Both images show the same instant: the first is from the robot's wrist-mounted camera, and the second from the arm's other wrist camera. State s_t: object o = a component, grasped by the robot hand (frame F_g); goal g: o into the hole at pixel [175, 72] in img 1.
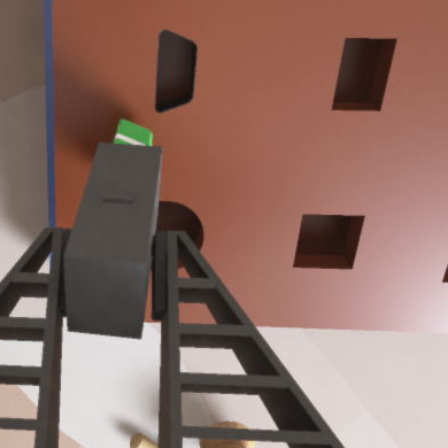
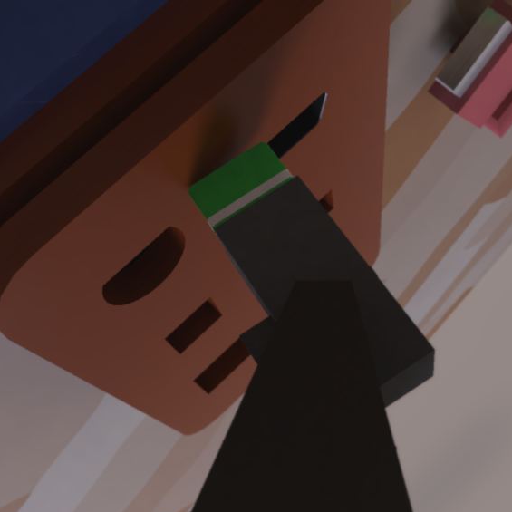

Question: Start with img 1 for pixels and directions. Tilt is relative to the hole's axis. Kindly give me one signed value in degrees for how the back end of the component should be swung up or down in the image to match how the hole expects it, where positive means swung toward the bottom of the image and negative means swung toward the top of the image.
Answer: -11°

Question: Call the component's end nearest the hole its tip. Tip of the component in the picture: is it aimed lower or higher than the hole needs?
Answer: higher

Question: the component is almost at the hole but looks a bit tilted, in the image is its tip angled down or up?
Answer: its tip is angled up.

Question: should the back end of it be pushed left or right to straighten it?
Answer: right

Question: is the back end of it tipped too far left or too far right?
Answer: left

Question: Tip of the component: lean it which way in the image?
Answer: Left

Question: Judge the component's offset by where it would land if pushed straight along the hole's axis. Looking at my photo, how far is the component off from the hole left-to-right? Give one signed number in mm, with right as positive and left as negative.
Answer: -8 mm

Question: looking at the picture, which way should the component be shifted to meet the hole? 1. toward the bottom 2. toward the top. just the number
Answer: 2

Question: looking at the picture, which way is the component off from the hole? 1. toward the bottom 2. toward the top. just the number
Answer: 1
